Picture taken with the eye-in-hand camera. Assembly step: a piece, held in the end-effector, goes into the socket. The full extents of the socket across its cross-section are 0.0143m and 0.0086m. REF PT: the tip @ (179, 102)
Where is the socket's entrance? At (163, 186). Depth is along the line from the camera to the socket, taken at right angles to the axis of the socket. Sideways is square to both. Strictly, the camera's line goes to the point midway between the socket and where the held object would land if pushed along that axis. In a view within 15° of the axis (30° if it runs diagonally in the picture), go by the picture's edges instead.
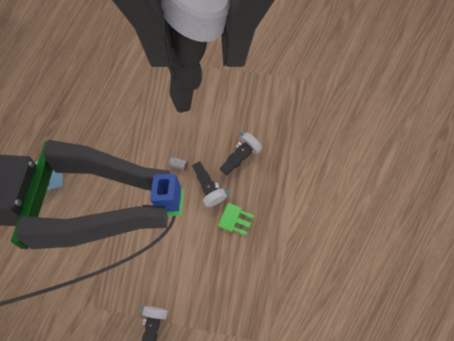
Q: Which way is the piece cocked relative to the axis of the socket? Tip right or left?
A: Left
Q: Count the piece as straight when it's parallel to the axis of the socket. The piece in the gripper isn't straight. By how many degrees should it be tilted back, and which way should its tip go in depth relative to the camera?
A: 14°, tip toward the camera
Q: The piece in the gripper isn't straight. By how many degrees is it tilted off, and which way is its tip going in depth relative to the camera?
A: 14°, tip away from the camera
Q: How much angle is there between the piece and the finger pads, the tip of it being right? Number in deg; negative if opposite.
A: -11
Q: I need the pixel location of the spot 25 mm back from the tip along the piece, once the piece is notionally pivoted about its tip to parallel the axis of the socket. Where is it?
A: (166, 58)
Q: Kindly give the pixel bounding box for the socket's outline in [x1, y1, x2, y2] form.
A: [156, 178, 169, 195]
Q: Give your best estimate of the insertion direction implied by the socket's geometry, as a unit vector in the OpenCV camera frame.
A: [0.09, 0.41, 0.91]
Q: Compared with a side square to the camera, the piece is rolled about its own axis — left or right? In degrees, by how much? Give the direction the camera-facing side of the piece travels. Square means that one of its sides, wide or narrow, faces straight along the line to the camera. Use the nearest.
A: 28 deg right
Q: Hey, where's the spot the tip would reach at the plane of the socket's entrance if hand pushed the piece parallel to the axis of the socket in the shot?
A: (203, 177)
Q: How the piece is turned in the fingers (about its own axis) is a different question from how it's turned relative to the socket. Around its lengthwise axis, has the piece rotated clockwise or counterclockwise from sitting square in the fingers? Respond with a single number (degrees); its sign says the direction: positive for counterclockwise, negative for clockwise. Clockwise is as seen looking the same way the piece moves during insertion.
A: 20
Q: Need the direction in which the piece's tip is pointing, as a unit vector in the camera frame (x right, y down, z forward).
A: [-0.27, 0.29, 0.92]
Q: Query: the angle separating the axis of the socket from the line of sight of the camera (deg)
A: 39
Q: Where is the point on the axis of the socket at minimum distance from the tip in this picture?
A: (124, 114)
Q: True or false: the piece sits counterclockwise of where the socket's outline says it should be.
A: True.
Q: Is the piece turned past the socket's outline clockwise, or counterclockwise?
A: counterclockwise
